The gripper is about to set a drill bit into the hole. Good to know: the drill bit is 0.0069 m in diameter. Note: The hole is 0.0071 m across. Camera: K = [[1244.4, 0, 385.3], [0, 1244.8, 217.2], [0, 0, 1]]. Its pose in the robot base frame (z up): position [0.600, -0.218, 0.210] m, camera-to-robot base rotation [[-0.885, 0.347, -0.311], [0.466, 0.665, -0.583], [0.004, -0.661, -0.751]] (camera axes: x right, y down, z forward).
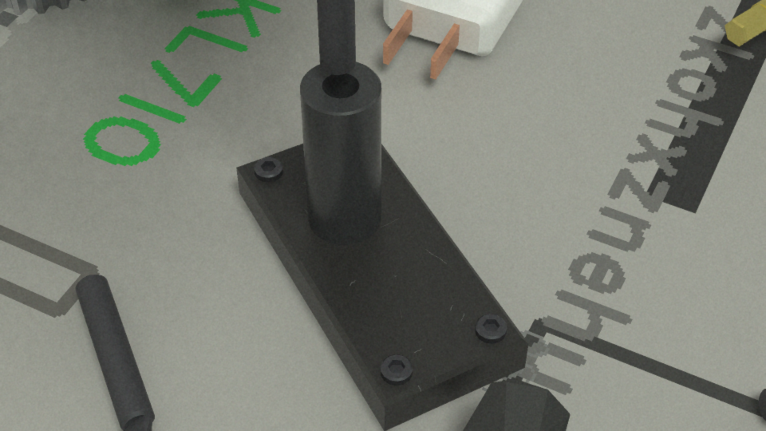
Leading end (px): (337, 65)
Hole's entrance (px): (340, 85)
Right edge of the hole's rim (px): (359, 85)
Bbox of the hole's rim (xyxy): [322, 73, 359, 98]
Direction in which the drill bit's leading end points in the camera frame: [0.00, 0.66, 0.75]
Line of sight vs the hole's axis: 47.4 degrees

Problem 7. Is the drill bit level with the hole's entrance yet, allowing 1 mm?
No
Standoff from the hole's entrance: 3 mm
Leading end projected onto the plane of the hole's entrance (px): (338, 76)

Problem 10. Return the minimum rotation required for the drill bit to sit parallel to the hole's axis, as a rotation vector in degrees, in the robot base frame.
[0, 0, 0]

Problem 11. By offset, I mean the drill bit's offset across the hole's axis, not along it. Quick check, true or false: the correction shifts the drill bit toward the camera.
True

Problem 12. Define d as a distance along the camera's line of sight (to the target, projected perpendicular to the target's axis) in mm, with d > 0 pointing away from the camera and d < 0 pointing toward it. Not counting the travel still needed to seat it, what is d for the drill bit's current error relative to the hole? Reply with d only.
2

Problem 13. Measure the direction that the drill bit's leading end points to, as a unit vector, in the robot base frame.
[0.00, 0.00, -1.00]
